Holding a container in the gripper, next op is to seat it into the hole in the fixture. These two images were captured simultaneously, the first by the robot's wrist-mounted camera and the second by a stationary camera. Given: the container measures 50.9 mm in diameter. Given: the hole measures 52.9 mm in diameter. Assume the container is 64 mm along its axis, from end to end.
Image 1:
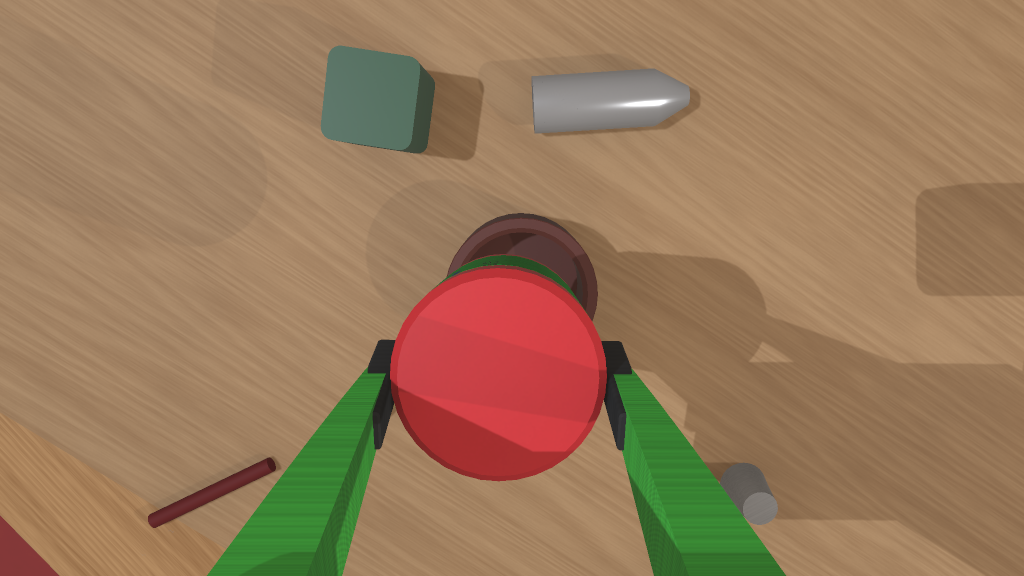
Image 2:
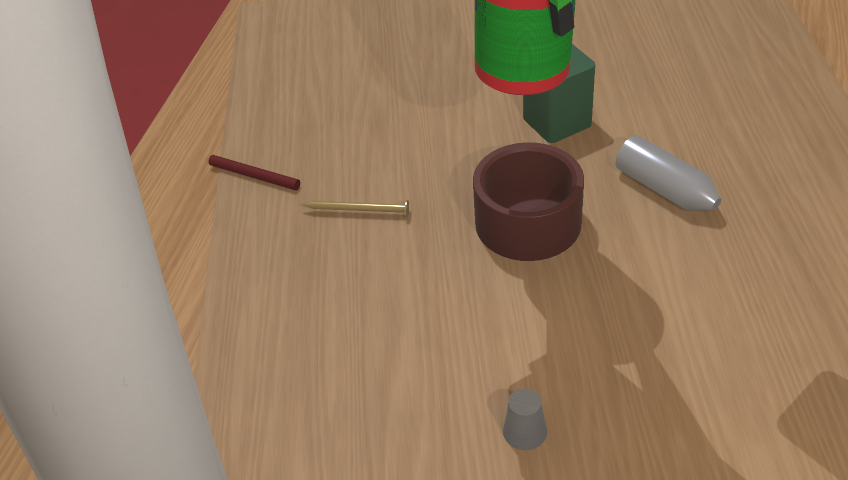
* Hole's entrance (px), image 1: (521, 294)
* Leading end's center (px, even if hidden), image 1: (504, 332)
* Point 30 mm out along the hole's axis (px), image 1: (521, 307)
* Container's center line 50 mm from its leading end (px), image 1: (499, 365)
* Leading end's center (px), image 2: (521, 69)
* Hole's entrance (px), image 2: (528, 178)
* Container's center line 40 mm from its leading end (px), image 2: (524, 3)
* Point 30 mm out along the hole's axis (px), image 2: (528, 139)
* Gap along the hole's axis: 75.1 mm
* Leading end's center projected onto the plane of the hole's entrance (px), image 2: (522, 173)
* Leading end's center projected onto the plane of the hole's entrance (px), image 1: (508, 293)

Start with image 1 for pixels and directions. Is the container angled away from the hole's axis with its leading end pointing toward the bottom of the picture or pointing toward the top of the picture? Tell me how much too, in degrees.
Down, 3 degrees

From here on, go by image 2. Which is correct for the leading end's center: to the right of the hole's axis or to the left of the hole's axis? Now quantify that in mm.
Left, 3.4 mm

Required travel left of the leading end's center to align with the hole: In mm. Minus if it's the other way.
-3.4
